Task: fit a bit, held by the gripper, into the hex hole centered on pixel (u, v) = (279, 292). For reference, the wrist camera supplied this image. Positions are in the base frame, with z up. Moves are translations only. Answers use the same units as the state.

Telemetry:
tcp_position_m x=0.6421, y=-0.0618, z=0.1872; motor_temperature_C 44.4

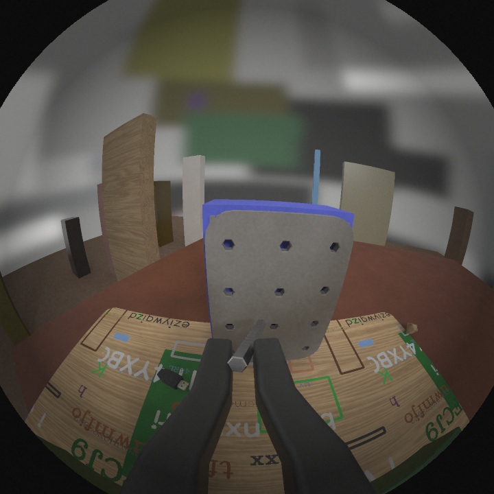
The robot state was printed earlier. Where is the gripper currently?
x=0.6421, y=-0.0618, z=0.1872
